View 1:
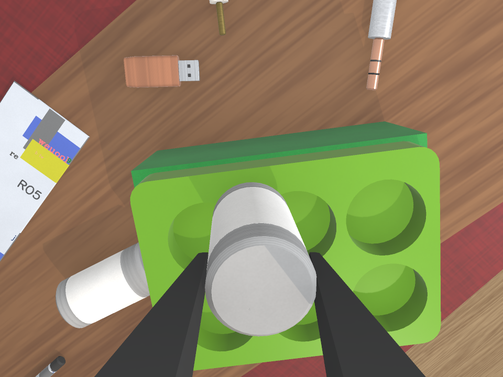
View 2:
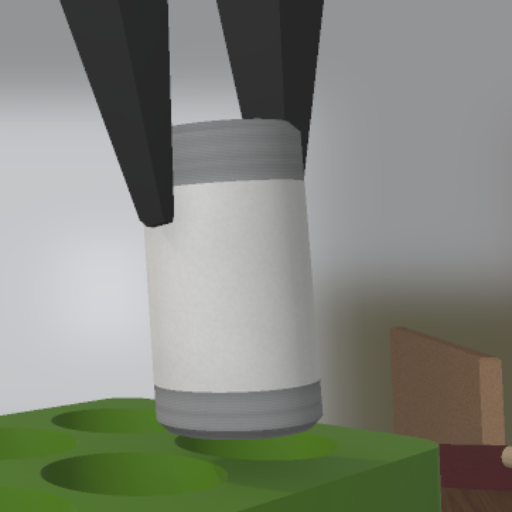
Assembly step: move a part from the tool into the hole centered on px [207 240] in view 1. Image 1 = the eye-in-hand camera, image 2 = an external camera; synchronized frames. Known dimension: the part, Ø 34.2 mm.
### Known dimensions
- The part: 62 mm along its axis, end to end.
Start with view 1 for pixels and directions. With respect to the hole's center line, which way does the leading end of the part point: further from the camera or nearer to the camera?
nearer
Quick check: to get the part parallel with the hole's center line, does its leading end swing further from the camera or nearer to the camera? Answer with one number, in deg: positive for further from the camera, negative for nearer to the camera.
+2
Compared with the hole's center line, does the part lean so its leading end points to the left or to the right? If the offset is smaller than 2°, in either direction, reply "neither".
left
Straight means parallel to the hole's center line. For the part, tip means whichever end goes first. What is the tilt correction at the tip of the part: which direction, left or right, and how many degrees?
Right, 2°
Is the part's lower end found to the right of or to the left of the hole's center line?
right
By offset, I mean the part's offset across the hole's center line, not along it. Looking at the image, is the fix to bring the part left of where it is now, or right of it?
The fix is to bring it left.
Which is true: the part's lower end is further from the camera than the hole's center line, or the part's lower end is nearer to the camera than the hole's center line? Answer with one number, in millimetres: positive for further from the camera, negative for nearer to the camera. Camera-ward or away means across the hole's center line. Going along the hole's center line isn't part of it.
-16.4
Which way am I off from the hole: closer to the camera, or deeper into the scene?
Closer to the camera.
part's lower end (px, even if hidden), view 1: (251,217)
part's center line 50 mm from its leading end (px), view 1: (259,272)
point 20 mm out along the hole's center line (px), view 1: (203,258)
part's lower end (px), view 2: (239,425)
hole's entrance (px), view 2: (255,442)
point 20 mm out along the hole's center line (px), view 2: (253,355)
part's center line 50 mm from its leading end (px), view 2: (221,186)
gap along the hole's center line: 8.1 mm
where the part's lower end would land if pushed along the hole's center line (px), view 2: (239,465)
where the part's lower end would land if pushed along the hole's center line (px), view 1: (250,212)
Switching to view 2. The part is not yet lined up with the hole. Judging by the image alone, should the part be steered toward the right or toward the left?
Toward the right
